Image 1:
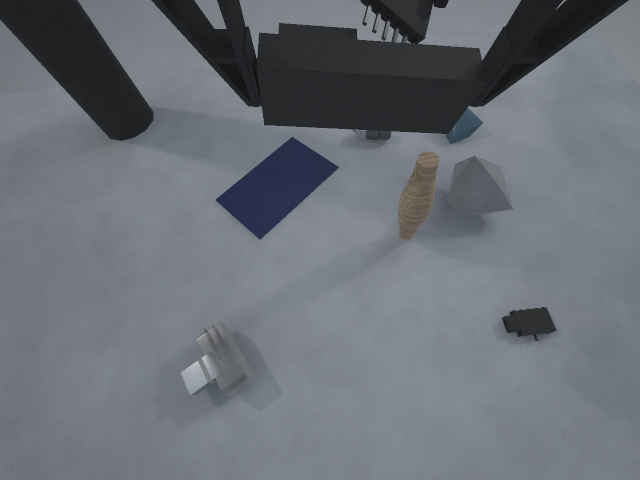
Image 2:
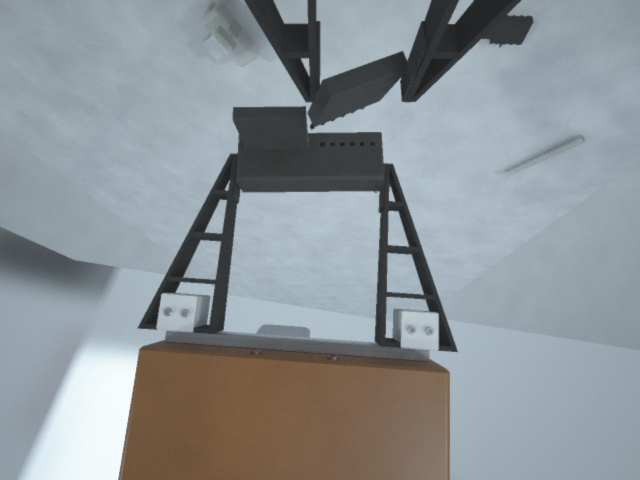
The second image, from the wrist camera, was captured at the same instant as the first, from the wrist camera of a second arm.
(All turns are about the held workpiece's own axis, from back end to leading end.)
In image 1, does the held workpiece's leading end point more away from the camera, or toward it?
Toward
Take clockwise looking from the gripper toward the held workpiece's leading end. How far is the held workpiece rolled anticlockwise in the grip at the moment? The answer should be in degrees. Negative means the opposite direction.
26
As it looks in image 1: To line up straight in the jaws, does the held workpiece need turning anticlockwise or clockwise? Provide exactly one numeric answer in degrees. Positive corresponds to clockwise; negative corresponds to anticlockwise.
-26
